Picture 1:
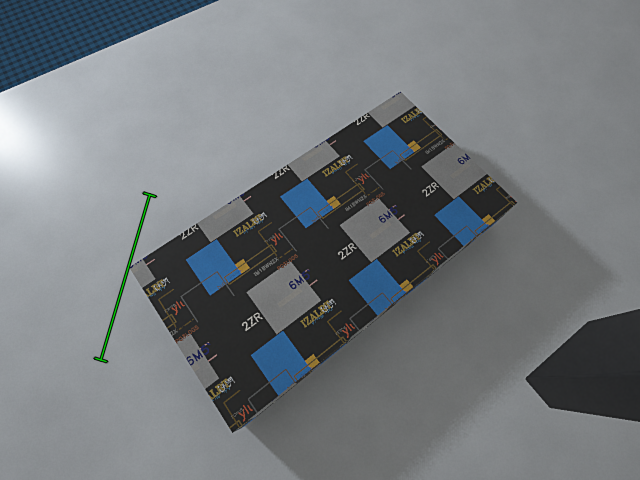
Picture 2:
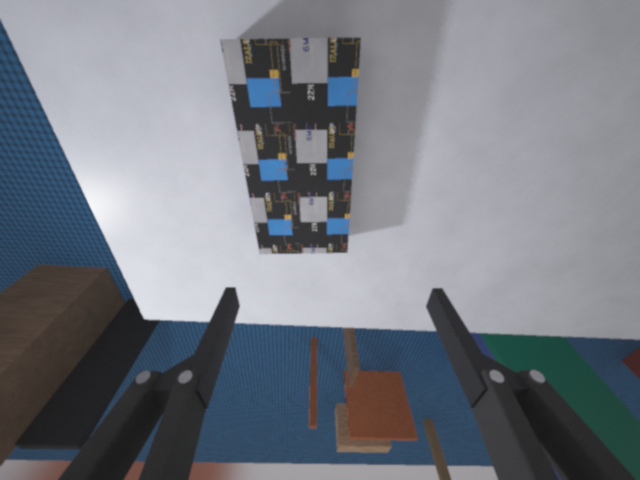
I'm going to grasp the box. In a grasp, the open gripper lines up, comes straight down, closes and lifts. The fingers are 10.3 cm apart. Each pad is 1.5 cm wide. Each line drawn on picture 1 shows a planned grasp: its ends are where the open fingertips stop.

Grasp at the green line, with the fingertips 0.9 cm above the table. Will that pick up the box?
No
